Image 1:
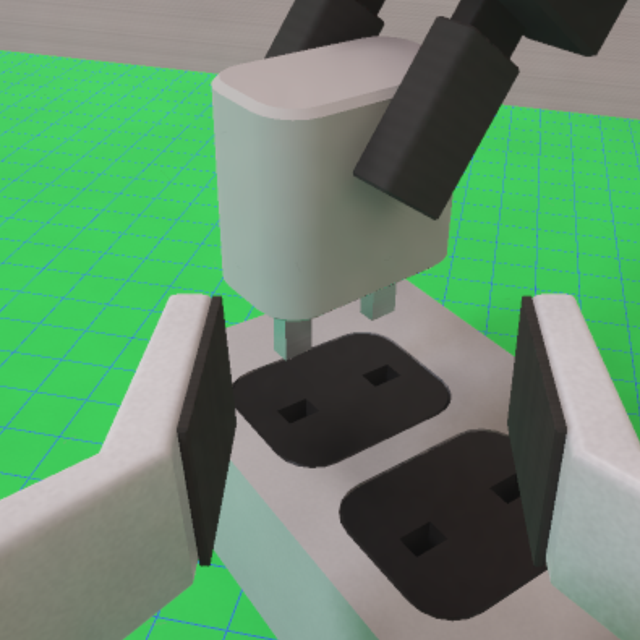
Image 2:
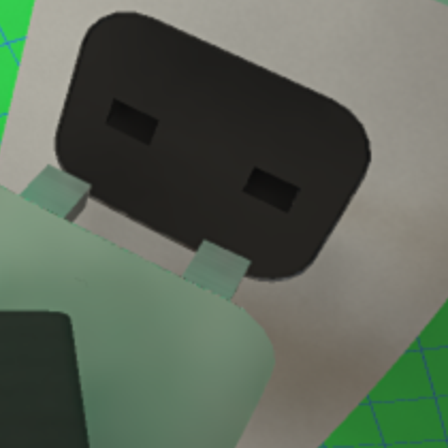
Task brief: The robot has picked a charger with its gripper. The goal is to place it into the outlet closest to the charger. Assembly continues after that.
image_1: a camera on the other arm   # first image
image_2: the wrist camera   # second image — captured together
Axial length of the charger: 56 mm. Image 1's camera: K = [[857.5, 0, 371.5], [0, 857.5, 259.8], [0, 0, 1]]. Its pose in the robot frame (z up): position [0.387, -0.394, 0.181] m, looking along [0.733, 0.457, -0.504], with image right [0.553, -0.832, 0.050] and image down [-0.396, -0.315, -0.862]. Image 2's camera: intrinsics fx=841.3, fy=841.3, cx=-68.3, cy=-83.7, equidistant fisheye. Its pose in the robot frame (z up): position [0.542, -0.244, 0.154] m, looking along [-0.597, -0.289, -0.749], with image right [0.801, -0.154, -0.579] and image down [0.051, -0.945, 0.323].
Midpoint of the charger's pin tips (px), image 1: [336, 331]
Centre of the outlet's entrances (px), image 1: [341, 392]
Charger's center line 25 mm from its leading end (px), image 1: [339, 226]
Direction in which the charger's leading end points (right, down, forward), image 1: [-0.04, 0.85, 0.52]
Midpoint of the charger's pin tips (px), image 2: [145, 221]
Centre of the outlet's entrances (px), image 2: [201, 156]
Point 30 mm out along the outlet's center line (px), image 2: [107, 298]
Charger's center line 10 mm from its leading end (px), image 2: [108, 271]
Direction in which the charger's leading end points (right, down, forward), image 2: [0.60, -0.33, 0.73]
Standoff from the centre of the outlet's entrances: 16.5 mm
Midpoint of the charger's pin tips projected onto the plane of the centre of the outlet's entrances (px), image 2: [191, 149]
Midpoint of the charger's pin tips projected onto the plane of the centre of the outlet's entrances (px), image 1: [334, 394]
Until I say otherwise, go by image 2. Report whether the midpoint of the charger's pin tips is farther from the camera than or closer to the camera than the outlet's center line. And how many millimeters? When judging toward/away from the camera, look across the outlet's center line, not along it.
0.1 mm closer
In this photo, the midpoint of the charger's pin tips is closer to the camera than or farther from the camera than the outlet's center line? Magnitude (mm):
0.1 mm closer
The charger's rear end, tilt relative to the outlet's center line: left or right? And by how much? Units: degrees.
1 deg left
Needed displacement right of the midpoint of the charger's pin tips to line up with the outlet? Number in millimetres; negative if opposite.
1.5
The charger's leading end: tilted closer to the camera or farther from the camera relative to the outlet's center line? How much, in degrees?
1 deg closer
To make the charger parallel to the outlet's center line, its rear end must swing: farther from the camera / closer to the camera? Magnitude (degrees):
1 deg closer
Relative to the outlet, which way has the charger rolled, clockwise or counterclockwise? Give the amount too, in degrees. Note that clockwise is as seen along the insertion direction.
3 deg counterclockwise
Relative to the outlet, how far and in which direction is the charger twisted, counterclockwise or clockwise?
It's twisted 3° counterclockwise.
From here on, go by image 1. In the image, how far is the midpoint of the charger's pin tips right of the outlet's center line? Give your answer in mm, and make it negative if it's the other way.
-1.4
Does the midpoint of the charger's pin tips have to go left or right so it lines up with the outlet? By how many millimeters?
1.4 mm right
